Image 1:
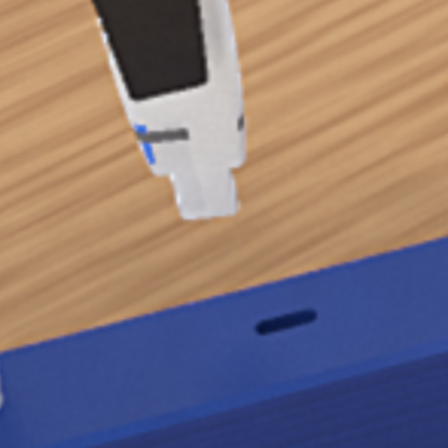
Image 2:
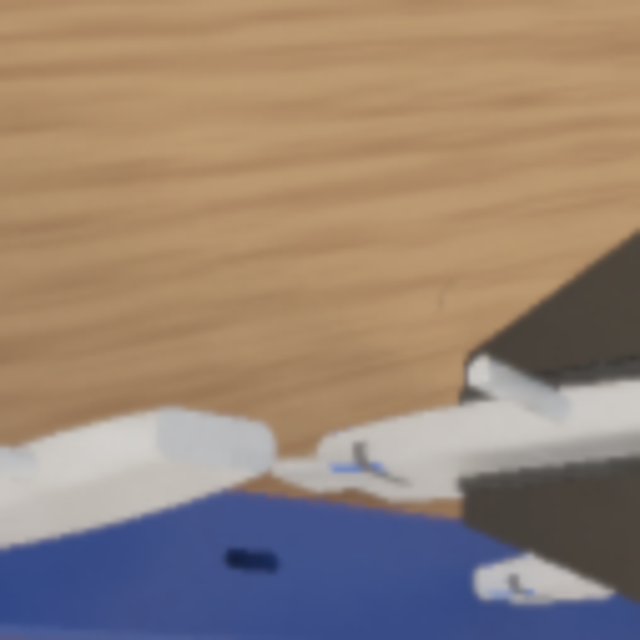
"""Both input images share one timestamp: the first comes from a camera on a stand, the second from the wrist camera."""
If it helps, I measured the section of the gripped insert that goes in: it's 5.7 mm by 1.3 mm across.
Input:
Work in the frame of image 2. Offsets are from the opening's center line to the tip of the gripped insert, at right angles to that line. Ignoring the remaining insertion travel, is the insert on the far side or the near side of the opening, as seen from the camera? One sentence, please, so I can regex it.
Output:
It is on the near side.
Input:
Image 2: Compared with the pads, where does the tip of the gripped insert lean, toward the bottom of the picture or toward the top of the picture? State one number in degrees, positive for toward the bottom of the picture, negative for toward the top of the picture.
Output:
0.0
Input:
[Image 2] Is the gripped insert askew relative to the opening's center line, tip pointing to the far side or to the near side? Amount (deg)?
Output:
1.2° to the far side
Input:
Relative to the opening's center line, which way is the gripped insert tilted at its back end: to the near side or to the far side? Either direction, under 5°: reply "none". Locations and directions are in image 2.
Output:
none
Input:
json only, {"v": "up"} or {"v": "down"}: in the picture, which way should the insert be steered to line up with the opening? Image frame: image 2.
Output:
{"v": "down"}
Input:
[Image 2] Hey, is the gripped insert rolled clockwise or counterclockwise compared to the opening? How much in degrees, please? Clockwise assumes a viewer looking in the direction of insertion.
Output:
10.3° clockwise
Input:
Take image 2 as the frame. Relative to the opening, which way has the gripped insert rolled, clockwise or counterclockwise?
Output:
Clockwise
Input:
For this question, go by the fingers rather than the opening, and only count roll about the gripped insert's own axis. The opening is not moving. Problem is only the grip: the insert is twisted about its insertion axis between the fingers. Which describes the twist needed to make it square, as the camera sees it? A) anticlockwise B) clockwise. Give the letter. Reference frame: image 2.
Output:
A
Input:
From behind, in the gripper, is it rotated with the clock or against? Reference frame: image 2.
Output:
with
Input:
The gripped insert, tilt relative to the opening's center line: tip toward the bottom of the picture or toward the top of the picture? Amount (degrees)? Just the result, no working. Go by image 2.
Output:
4.3° up
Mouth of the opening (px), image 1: (286,322)
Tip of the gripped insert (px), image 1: (210,212)
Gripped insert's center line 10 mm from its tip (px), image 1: (194,144)
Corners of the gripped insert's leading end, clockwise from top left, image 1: (181,209), (239,203), (239,214), (181,220)
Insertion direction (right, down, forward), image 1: [0.08, 0.78, 0.62]
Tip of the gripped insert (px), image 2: (296,476)
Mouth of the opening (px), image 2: (252,560)
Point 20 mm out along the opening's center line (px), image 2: (405,530)
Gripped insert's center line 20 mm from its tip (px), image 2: (470,453)
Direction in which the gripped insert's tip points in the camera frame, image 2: [-0.63, 0.01, 0.78]
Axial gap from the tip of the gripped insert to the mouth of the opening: 12.2 mm
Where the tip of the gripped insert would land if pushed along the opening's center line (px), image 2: (208,498)
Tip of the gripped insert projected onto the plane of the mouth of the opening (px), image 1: (229,296)
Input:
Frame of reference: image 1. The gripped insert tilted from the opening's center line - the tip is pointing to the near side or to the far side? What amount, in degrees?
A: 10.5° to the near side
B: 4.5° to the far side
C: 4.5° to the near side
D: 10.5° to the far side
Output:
B
